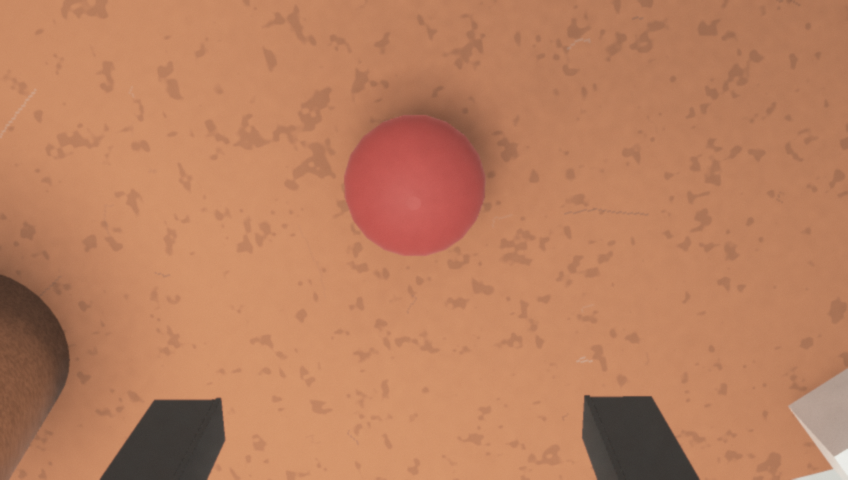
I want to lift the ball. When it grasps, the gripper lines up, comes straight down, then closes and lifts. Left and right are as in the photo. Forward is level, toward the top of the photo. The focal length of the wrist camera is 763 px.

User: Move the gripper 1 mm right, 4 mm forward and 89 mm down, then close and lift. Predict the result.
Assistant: It slips out as the fingers close.

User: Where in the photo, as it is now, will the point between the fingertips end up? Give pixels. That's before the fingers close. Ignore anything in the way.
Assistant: [414, 256]

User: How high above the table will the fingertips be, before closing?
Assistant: 27 mm
